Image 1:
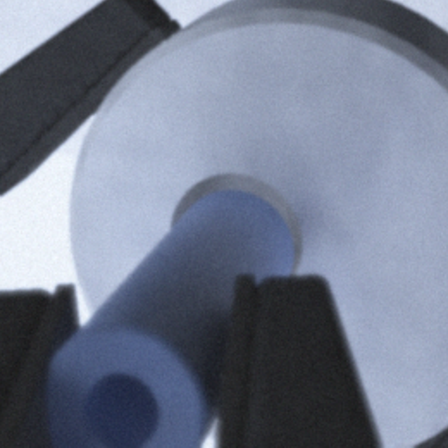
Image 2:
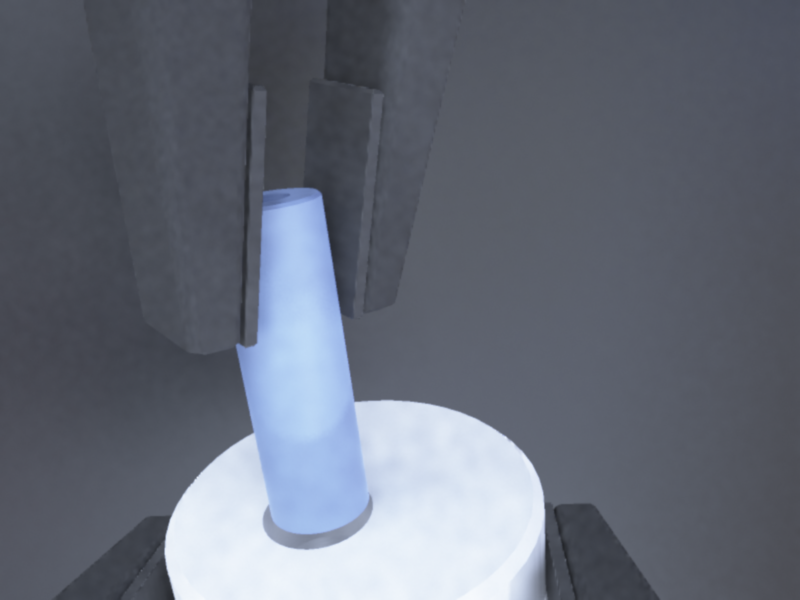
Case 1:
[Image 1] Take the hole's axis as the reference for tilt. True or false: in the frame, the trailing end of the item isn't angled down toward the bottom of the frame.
True
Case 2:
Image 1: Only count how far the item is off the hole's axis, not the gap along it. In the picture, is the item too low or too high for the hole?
It's too low in the picture.
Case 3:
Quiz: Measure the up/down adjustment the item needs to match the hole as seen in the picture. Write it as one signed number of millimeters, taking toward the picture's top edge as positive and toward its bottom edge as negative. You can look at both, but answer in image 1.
+0.7 mm
